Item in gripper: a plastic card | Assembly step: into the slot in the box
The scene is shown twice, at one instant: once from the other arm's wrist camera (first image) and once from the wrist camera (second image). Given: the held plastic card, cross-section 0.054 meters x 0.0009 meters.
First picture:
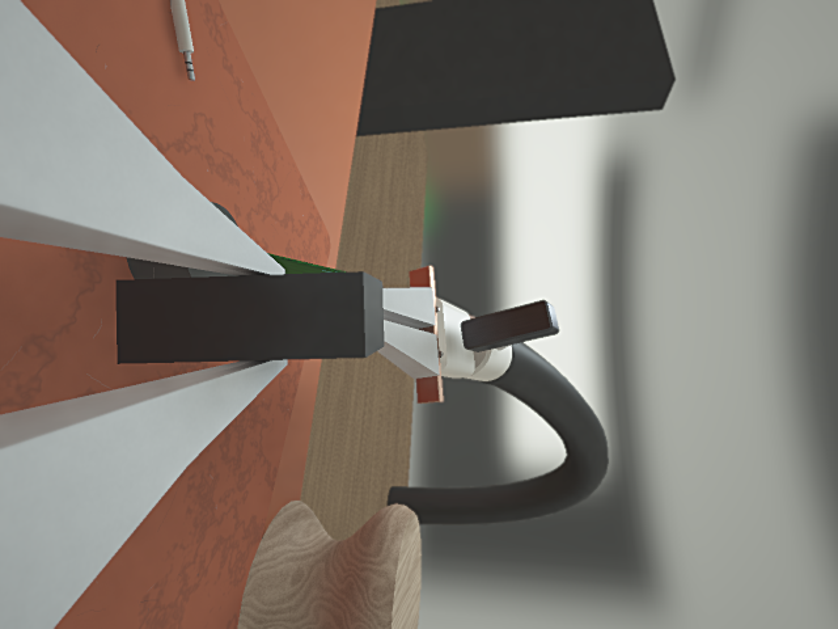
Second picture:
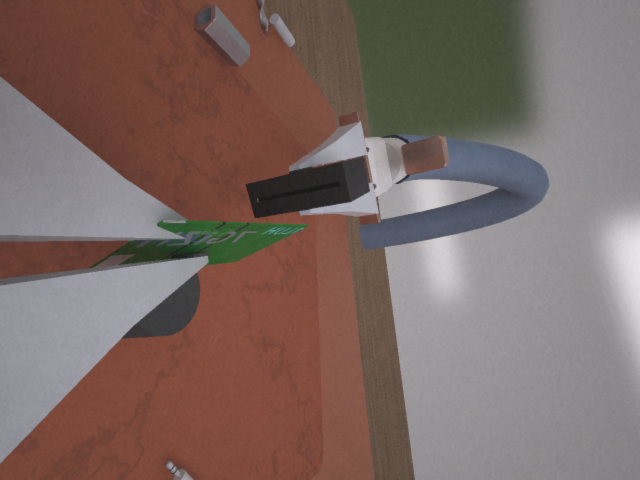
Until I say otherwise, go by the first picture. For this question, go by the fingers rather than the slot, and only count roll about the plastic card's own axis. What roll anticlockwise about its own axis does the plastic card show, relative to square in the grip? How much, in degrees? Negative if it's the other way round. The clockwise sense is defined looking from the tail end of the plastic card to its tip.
19
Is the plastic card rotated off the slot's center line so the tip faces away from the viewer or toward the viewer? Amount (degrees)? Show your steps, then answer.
Tip at (282, 257)
10 mm back along its center line: (290, 266)
If it were straight, that would be at (290, 260)
The difference has a component of 1.3 px toward the viewer
At about 2.32 px/mm, that's 1.3 / 2.32 = 0.6 mm
Its tail end leans asin(0.6 / 10) = 3° that way, so its tip points away from the viewer
Answer: 3 degrees away
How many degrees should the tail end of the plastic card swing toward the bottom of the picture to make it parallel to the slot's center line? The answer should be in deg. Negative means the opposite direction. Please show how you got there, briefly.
Tip at (282, 257)
10 mm back along its center line: (290, 266)
If it were straight, that would be at (290, 260)
The difference has a component of 6.1 px toward the bottom of the picture
At about 2.36 px/mm, that's 6.1 / 2.36 = 2.6 mm
Its tail end leans asin(2.6 / 10) = 15° that way, so its tip points toward the top of the picture
Answer: -15
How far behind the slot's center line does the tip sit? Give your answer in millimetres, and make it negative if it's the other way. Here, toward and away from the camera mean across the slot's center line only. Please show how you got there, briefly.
The first picture: tip at (282, 257), slot at (291, 316)
The second picture: tip at (270, 244), slot at (295, 192)
Let g be the gap along the axis, d the offset away from the first picture's camera, and s the offset downward in the first picture
s ≈ -21.0 mm
In the first picture it looks -2.9 mm out along the axis: 0.33 g - 0.92 d - 0.19 s = -2.9
In the second picture it looks 22.4 mm out along the axis: 0.51 g + 0.86 d + 0.09 s = 22.4
Solving: g = 21.8 mm, d = 15.3 mm
Answer: 15.3
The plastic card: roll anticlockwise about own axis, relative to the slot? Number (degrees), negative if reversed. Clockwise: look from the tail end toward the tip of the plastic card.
16
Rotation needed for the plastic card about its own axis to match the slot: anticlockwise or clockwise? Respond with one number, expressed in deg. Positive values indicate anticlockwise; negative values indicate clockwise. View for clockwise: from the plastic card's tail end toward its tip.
-16
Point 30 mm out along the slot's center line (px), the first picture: (316, 315)
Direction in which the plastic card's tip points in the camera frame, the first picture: [-0.06, -0.27, -0.96]
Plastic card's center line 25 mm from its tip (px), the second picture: (239, 246)
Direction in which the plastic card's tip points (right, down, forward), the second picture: [0.46, -0.01, 0.89]
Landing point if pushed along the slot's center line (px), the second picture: (289, 233)
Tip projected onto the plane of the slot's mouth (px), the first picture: (259, 249)
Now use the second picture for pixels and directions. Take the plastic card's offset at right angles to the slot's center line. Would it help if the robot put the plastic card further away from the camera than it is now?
No
